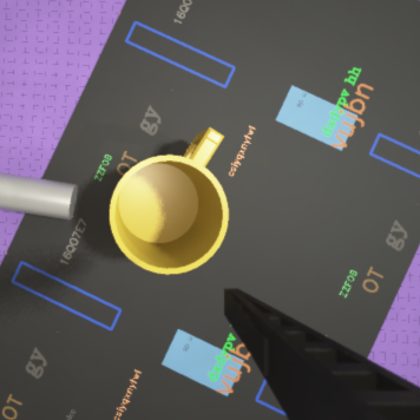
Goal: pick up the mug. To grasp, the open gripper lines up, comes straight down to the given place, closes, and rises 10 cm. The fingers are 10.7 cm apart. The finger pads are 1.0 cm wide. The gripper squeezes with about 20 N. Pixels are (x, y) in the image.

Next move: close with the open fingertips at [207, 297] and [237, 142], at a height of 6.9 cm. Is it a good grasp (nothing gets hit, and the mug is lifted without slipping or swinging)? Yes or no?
No
